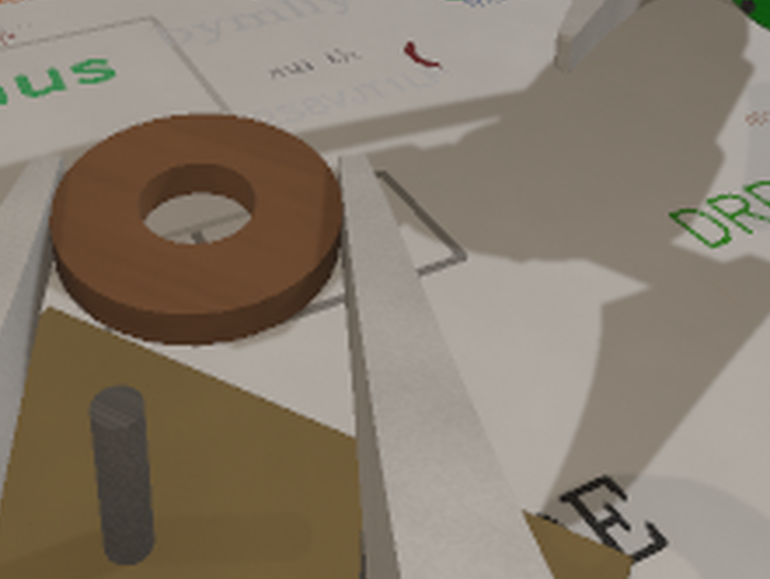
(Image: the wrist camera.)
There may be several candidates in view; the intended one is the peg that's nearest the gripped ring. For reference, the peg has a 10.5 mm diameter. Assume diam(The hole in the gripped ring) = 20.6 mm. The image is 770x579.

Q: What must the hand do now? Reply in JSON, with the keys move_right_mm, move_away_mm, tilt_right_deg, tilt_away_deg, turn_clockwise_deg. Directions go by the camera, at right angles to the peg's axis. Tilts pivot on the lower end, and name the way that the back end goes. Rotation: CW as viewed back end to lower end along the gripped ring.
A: {"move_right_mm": -17.0, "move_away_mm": 0.3, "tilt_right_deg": 0, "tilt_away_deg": 5, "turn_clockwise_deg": 0}
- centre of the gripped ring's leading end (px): (198, 232)
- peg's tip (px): (116, 406)
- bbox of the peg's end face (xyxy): [89, 385, 144, 428]
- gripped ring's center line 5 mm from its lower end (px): (197, 211)
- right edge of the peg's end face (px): (144, 403)
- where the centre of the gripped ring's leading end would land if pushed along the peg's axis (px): (205, 397)
